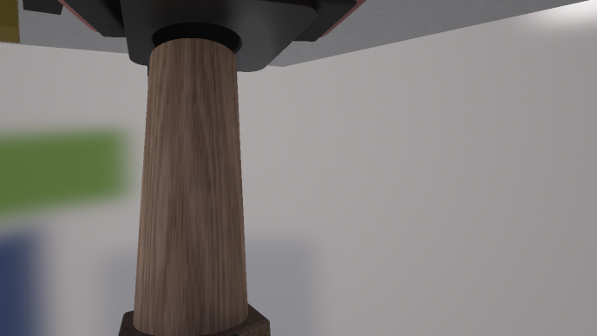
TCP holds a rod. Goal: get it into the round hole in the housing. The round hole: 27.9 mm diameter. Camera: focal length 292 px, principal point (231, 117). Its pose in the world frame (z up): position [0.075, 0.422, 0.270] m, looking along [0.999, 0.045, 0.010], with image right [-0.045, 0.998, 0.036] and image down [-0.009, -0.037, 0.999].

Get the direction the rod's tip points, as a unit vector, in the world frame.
[0.33, 0.01, -0.94]
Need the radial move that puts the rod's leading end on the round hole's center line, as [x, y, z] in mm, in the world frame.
[1.8, 0.8, 0.4]
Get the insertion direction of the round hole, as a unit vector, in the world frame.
[0.20, 0.01, -0.98]
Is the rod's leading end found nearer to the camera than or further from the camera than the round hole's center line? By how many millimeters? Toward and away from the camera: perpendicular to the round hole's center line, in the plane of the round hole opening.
Nearer, 1.8 mm
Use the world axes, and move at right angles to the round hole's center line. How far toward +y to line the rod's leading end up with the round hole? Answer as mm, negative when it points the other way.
+0.8
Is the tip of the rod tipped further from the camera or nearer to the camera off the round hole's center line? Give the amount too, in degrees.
Further, 8°
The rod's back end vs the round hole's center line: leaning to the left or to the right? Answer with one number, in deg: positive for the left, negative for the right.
+1
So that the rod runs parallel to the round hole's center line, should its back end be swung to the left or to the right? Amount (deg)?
Right, 1°
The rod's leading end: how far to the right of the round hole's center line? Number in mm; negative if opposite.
-1.0
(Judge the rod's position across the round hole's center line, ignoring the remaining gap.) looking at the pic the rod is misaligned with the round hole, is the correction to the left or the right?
to the right
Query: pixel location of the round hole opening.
(196, 45)
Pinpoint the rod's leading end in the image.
(193, 62)
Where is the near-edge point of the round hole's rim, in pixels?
(196, 23)
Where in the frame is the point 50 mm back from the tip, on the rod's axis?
(192, 234)
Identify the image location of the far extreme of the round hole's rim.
(196, 61)
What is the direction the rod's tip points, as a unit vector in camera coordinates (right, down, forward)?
[-0.04, -0.95, 0.32]
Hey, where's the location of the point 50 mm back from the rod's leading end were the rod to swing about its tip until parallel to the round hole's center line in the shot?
(196, 231)
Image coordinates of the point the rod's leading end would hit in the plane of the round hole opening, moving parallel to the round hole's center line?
(193, 43)
